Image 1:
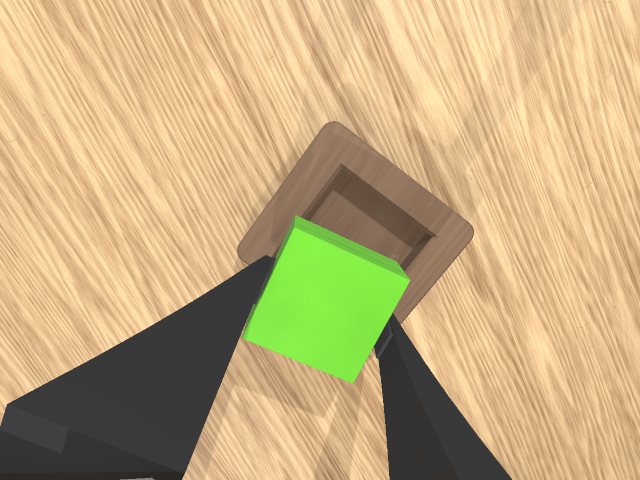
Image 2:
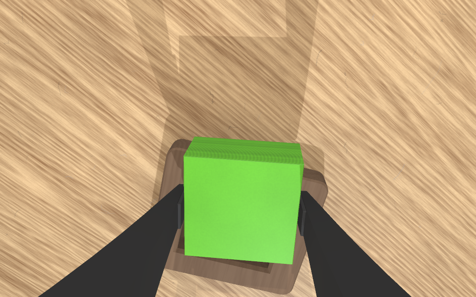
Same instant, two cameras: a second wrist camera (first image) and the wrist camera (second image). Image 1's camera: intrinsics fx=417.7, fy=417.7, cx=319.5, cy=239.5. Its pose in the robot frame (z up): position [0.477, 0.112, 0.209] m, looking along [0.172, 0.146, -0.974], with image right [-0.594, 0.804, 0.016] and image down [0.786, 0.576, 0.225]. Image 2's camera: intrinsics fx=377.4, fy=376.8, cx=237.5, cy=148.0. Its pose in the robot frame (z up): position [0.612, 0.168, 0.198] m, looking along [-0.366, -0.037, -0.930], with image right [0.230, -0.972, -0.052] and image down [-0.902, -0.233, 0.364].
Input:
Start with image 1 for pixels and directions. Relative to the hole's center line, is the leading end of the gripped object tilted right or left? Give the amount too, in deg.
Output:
1.0° left

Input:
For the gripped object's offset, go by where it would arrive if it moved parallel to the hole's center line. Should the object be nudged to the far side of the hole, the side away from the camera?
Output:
No

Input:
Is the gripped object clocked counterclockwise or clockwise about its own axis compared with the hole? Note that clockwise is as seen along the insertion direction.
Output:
Counterclockwise

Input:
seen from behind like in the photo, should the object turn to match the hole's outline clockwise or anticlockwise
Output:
clockwise

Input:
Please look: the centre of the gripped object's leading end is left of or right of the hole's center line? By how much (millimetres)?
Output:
16.7 mm left

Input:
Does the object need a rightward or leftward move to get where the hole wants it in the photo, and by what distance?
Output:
Rightward, 16.7 mm

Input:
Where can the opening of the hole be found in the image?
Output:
(352, 250)

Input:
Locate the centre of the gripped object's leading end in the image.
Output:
(322, 287)

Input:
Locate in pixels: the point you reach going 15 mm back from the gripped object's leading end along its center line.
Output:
(323, 299)

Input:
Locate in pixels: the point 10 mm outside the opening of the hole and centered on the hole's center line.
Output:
(354, 256)

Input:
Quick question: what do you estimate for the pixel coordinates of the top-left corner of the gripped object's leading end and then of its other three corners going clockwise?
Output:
(295, 214), (396, 261), (347, 353), (249, 312)

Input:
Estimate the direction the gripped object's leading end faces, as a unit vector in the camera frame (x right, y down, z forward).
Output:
[-0.04, -0.24, 0.97]

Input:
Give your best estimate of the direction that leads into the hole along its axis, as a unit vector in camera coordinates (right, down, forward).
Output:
[-0.02, -0.23, 0.97]

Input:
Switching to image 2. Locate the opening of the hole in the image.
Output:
(232, 221)

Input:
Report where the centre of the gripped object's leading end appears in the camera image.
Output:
(244, 186)

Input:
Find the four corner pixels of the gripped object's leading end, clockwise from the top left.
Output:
(194, 136), (299, 143), (289, 233), (194, 225)

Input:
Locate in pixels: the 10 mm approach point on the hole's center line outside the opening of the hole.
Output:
(231, 232)

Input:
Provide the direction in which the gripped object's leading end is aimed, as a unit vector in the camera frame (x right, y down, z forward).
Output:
[0.08, -0.36, 0.93]

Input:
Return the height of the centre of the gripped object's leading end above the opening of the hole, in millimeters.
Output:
1.0

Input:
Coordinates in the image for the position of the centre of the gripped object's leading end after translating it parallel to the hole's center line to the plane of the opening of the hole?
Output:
(244, 185)

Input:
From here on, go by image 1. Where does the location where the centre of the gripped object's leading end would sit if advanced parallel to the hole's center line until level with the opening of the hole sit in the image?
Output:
(322, 286)
